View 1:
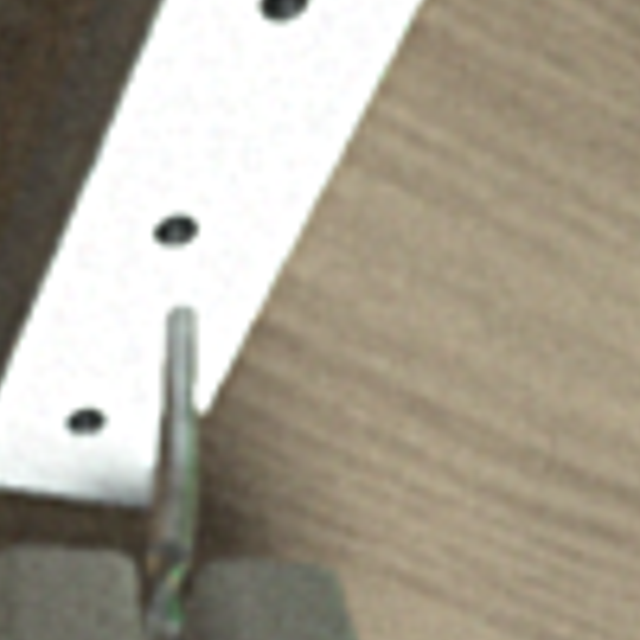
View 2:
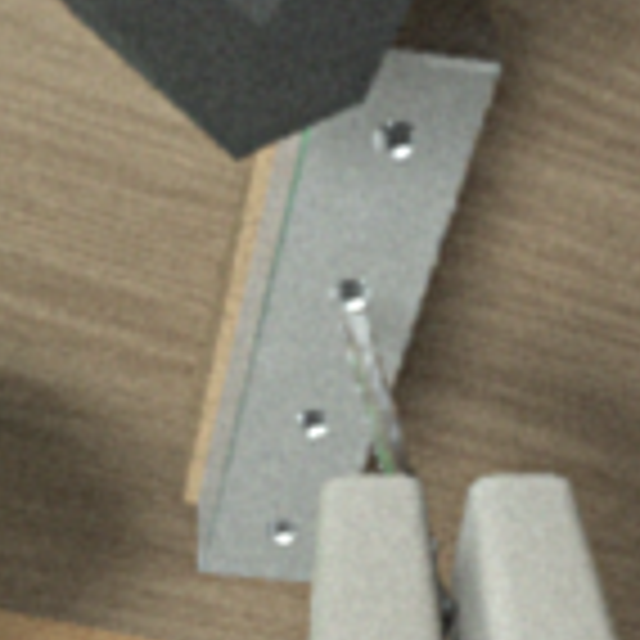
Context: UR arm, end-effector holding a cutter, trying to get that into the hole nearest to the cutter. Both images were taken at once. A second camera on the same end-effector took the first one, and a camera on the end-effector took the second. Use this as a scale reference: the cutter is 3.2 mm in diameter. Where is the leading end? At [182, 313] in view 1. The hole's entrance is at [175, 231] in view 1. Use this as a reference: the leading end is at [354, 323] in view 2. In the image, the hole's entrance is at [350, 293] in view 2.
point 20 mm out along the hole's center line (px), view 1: [204, 411]
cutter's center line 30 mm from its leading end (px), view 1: [166, 611]
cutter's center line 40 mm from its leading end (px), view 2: [440, 605]
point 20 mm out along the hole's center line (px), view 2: [362, 420]
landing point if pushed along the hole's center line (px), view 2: [350, 280]
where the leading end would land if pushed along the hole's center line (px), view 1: [172, 251]

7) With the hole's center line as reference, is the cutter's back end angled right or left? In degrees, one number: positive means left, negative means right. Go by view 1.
7.9

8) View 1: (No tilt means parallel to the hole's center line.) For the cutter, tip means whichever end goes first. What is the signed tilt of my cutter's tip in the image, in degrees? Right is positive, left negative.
7.9°

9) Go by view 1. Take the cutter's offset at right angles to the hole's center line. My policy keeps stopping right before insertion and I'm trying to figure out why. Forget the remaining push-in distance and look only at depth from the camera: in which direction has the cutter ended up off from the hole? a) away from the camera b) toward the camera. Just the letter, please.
a

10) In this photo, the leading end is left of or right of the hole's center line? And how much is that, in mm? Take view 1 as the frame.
left, 0.5 mm
